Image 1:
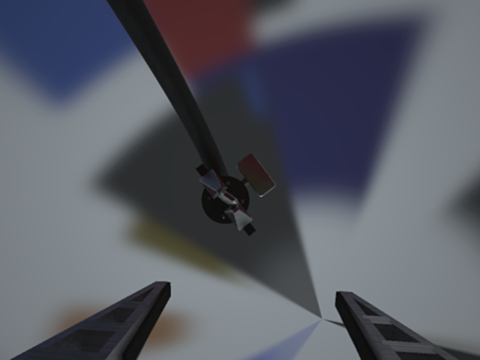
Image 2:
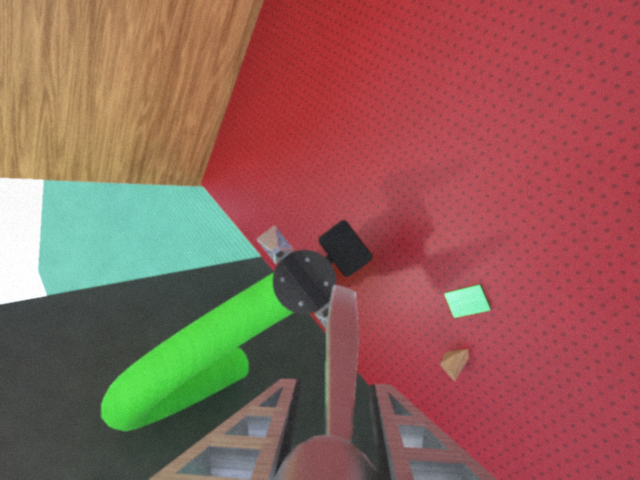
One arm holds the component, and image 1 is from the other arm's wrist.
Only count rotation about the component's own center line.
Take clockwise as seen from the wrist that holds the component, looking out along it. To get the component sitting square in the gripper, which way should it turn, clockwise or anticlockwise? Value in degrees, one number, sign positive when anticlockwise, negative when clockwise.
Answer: 17
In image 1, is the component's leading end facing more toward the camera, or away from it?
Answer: toward
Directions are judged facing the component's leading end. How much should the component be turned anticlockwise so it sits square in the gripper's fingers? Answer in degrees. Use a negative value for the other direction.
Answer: -17
